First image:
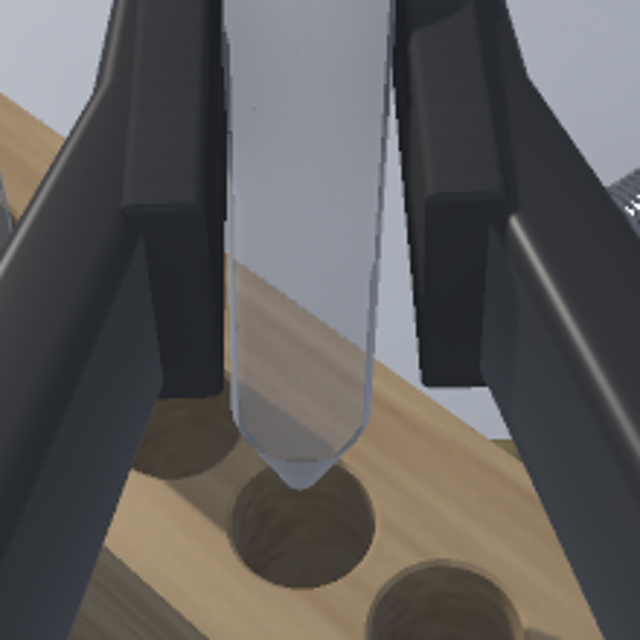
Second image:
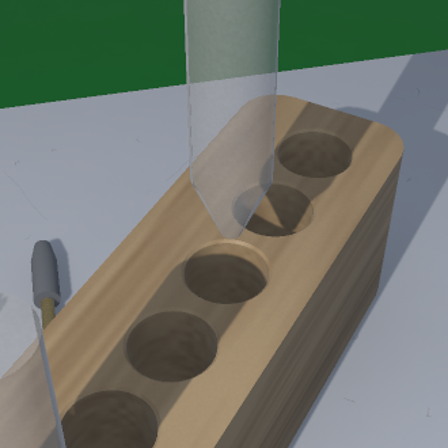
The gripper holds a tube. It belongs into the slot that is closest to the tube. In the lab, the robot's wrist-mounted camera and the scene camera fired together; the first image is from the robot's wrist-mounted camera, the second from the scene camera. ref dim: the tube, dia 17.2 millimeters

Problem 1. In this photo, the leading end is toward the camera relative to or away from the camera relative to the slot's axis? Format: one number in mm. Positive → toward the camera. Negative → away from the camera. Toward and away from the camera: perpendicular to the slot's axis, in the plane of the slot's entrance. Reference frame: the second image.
-0.3

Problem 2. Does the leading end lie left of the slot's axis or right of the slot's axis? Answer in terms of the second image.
right

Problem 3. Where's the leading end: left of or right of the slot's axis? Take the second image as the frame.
right

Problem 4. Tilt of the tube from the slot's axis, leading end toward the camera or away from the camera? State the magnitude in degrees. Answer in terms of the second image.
toward, 2 degrees

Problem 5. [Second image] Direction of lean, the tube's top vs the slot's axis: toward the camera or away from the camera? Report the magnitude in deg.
away, 2 degrees

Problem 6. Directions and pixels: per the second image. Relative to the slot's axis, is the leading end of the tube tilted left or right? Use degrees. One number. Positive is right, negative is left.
1
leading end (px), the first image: (300, 474)
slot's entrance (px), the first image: (303, 518)
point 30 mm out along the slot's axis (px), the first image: (295, 381)
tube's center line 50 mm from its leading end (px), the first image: (304, 213)
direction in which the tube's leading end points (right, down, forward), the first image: [-0.01, 0.78, 0.62]
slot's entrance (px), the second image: (226, 270)
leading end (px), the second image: (231, 232)
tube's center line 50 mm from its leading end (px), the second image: (231, 24)
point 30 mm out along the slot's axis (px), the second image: (227, 167)
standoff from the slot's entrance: 11.7 mm
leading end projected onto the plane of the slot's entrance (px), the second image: (230, 269)
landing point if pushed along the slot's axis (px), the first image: (302, 525)
